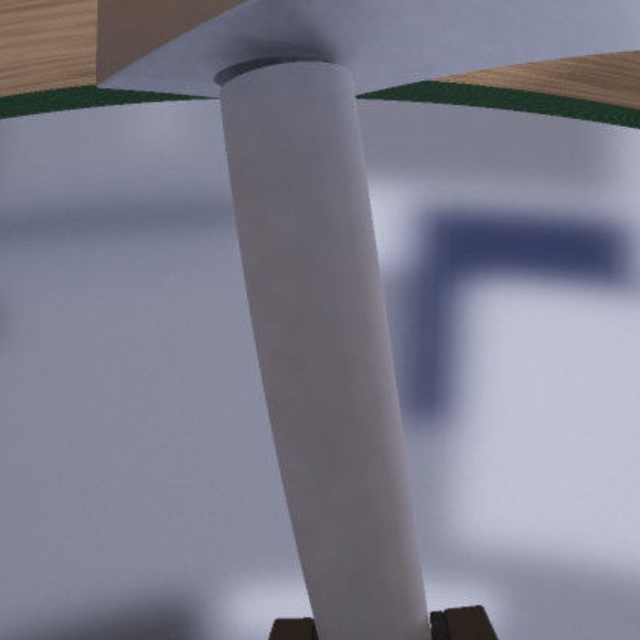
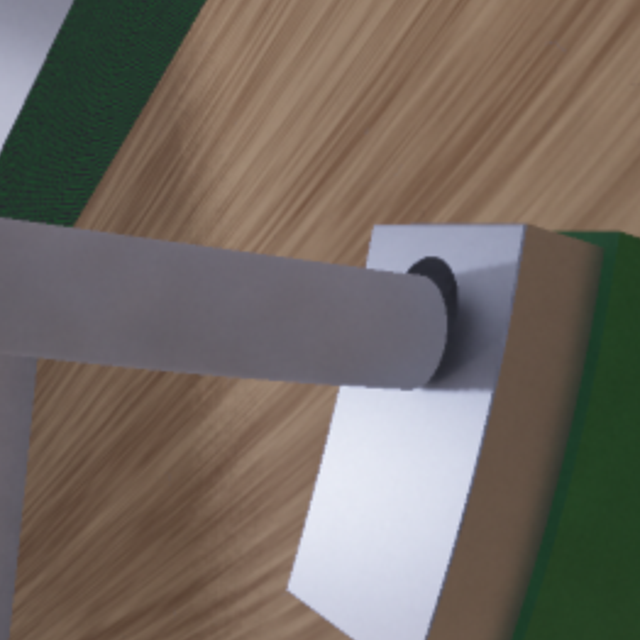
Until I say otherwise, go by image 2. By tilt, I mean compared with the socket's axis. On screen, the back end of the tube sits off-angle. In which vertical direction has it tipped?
Down
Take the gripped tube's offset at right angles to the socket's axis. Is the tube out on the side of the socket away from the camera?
No
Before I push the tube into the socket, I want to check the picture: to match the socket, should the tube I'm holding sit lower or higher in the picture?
higher
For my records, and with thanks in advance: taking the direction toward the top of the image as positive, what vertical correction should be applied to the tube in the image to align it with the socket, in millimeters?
+3.5 mm
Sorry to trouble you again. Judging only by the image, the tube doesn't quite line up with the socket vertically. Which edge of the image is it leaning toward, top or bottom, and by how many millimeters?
Bottom, 3.5 mm
